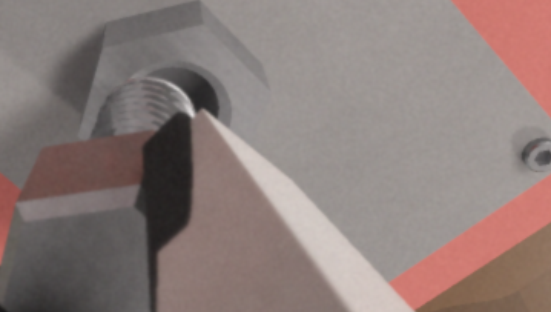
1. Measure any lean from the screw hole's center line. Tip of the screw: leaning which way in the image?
Right
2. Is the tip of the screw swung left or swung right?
It's swung right.
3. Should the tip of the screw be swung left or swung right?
It should be swung left.
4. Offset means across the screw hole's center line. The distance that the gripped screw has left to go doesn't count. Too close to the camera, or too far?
Too close.
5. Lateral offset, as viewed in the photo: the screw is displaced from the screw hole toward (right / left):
Left
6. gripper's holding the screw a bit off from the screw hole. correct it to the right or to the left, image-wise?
to the right
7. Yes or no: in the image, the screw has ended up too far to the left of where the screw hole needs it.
Yes
